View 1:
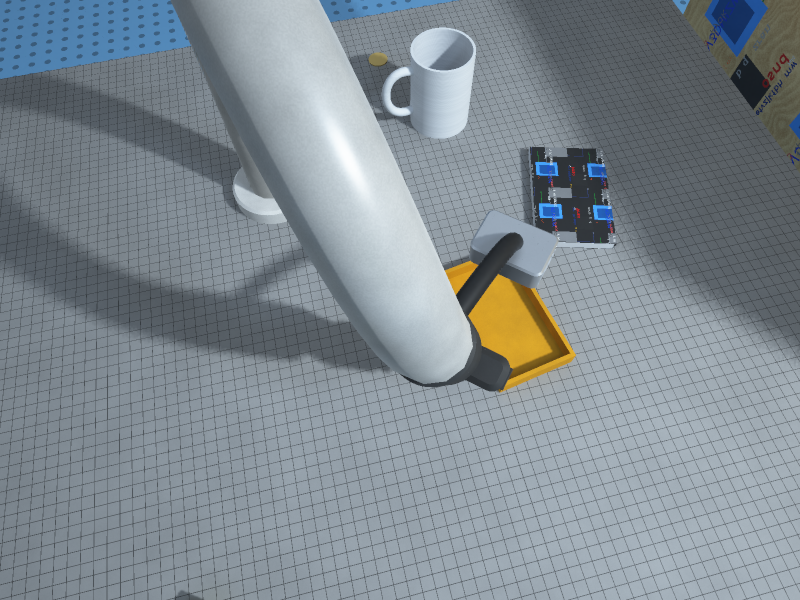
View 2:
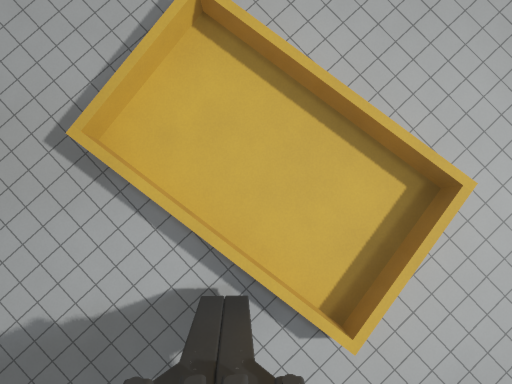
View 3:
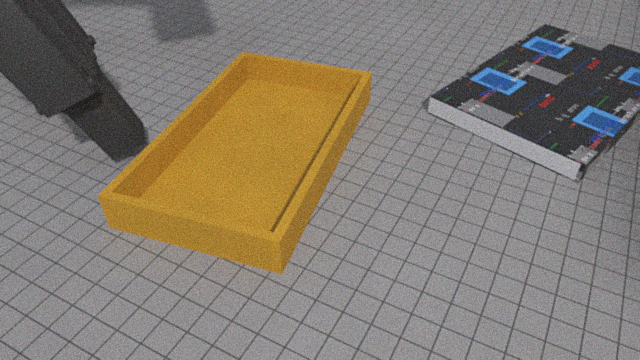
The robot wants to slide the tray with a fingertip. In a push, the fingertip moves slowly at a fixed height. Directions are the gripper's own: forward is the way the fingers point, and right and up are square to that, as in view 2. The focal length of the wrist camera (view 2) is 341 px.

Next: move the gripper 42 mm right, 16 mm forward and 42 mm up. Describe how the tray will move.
It slides, and turns counterclockwise by about 30° (seen from above).

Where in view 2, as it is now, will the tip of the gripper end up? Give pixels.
(329, 199)

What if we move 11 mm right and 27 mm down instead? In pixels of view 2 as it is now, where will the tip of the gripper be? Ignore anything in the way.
(255, 370)
